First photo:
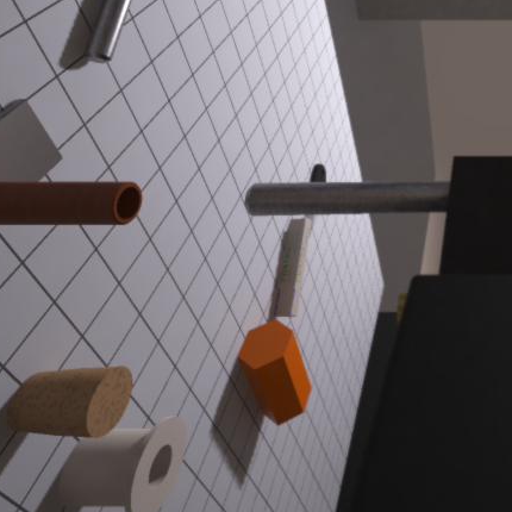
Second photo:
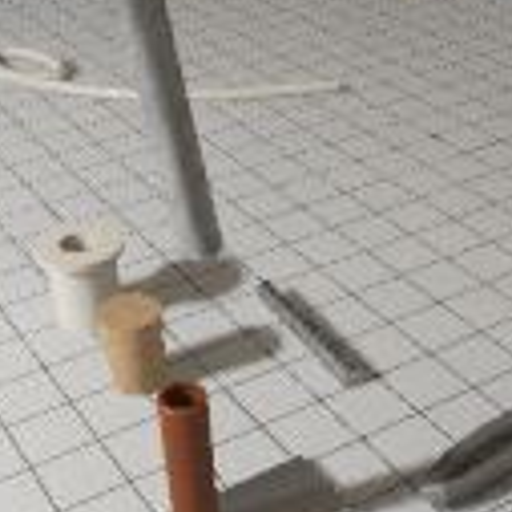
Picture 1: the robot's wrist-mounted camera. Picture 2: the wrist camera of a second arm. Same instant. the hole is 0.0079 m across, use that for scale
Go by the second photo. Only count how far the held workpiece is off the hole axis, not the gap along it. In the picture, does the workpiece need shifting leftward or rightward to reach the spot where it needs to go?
It needs shifting leftward.
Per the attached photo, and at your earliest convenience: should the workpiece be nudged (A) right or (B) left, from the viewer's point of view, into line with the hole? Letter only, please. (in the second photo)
B
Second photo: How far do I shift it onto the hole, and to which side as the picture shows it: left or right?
7 mm to the left
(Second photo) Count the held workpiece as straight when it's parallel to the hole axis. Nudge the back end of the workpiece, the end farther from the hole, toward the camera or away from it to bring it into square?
Toward the camera
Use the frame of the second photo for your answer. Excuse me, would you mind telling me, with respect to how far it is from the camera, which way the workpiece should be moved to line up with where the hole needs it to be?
Farther from the camera
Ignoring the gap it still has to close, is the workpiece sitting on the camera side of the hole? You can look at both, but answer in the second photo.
Yes
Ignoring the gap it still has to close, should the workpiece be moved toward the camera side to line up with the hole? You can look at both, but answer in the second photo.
No
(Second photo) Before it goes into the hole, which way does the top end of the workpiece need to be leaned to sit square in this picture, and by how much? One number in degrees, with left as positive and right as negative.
-9°
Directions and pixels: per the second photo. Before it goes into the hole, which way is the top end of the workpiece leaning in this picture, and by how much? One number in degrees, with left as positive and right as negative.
9°
